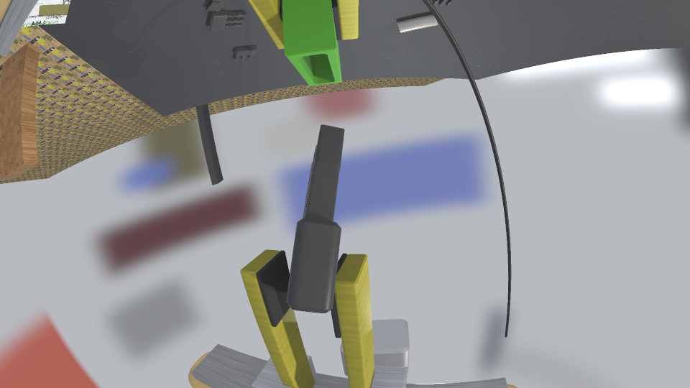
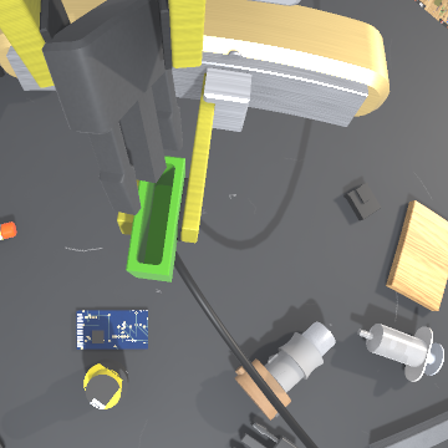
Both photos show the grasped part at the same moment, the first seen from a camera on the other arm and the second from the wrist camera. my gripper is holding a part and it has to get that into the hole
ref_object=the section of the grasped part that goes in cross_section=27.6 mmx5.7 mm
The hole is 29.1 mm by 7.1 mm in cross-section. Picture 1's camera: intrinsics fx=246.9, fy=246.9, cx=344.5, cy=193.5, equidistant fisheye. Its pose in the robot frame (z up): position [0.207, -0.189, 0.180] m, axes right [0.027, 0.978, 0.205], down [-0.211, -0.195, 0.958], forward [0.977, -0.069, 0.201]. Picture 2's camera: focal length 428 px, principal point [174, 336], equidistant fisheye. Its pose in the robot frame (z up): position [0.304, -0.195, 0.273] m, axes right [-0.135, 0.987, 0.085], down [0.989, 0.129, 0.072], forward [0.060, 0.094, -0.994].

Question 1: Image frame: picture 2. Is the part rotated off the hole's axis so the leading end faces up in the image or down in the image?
Down

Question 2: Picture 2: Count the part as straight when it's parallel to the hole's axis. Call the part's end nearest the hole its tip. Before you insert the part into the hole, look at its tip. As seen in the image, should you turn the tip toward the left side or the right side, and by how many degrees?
The left side, 6 degrees

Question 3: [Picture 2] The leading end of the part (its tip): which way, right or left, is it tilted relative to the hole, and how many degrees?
Right, 6°

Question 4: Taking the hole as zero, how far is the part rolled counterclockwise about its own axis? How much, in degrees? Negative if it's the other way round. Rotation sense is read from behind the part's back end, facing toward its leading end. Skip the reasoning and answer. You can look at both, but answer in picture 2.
-14

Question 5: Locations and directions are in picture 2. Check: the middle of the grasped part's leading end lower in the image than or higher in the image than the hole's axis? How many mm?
Higher, 3 mm

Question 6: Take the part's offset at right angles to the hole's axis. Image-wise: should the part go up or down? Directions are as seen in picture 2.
Down

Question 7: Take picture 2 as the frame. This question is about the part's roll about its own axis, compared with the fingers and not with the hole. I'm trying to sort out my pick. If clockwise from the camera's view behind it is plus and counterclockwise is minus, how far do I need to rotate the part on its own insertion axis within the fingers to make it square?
-28°

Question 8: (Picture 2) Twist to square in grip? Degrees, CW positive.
-28°
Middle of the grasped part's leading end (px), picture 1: [325, 150]
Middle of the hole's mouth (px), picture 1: [319, 71]
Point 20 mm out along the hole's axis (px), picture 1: [326, 138]
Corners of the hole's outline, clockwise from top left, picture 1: [296, 57], [326, 53], [335, 81], [314, 84]
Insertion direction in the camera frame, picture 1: [-0.10, -0.97, -0.21]
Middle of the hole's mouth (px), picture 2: [155, 212]
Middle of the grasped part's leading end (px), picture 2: [150, 174]
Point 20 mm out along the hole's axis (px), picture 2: [150, 192]
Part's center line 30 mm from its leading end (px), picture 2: [122, 53]
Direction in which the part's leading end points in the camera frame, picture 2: [0.13, 0.47, 0.87]
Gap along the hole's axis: 23 mm
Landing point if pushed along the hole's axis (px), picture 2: [156, 201]
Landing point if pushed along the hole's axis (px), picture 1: [317, 68]

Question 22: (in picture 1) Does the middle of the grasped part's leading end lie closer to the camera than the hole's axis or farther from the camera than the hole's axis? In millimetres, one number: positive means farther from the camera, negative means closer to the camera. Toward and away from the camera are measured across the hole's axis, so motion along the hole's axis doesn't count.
-3

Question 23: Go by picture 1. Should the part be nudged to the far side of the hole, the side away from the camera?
Yes
